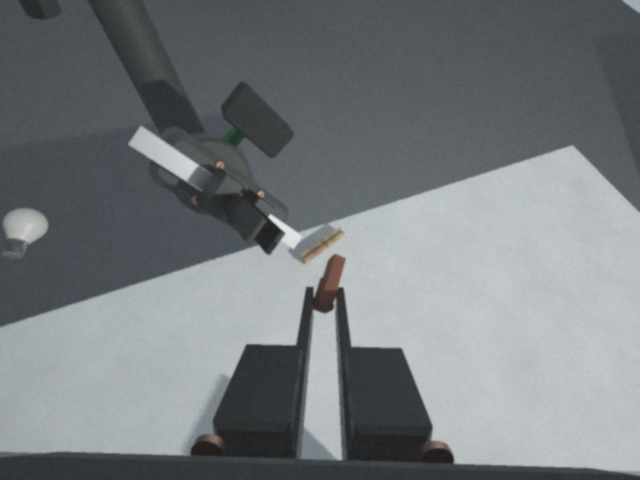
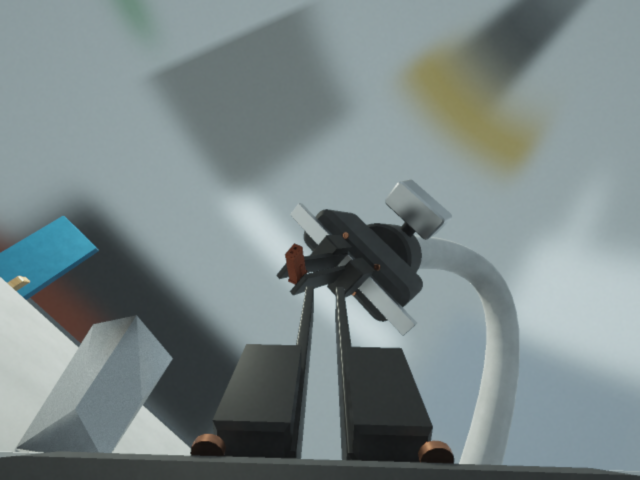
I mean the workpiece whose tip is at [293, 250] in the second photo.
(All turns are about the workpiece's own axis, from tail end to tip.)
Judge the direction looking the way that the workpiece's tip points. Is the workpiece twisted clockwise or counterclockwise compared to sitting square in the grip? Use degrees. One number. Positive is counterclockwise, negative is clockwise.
-19
